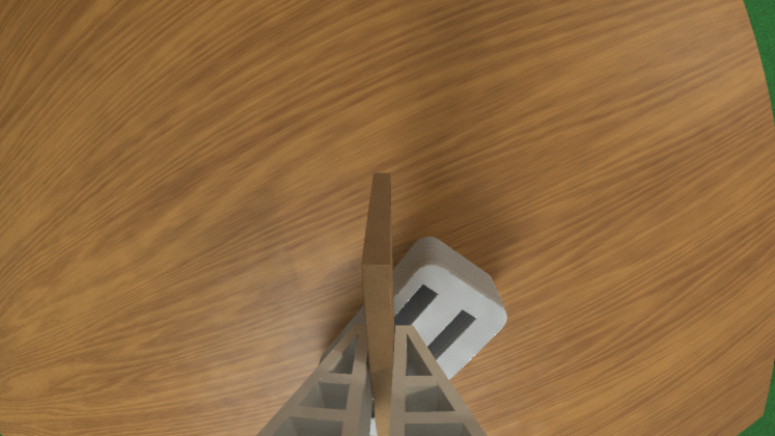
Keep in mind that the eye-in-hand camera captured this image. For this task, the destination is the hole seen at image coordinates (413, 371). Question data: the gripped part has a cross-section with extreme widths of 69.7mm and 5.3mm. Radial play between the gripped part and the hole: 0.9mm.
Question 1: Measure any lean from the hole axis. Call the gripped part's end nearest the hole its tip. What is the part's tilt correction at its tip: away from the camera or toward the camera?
The tip needs 7° away from the camera.

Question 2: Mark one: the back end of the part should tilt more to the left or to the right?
left

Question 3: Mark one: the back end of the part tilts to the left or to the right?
right

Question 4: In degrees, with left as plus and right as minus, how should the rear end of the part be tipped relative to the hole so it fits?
+3°

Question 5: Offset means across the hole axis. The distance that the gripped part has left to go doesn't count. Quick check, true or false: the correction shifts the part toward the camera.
False

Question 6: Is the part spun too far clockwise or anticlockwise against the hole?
anticlockwise

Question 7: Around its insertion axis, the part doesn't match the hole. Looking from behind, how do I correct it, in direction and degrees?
Clockwise by 37°

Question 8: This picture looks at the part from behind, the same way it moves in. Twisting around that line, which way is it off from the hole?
Counterclockwise.

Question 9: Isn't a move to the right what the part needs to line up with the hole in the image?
Yes
